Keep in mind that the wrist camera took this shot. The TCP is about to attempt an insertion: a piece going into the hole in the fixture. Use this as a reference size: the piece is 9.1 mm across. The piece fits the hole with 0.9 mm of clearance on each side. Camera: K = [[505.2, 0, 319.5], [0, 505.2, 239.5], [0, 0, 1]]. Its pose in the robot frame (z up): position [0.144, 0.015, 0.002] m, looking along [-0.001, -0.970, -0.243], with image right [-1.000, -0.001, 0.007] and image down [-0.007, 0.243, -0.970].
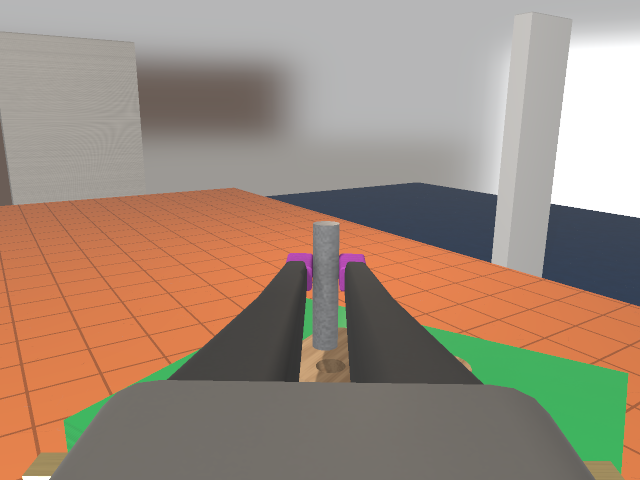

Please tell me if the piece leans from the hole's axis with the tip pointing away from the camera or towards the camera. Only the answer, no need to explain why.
towards
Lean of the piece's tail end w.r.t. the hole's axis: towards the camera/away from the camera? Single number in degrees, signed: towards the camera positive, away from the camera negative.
-2
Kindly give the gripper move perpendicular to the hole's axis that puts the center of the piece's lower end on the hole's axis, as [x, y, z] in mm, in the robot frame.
[-2.2, -1.7, 0.0]
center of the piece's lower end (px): (325, 345)
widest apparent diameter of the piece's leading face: 25 px
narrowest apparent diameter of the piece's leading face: 10 px
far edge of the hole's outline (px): (330, 358)
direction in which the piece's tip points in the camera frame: [-0.01, 0.98, 0.20]
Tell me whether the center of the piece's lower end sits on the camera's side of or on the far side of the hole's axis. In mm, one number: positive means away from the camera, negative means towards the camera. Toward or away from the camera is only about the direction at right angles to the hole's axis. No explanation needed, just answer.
-1.8
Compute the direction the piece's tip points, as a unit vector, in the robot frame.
[0.00, 0.04, -1.00]
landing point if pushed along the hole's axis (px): (324, 368)
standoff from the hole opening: 9.0 mm
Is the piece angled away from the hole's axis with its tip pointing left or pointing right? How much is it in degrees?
0 degrees
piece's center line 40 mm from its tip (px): (326, 236)
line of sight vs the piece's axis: 67 degrees
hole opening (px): (330, 365)
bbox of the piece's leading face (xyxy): [312, 340, 337, 350]
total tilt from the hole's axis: 2 degrees
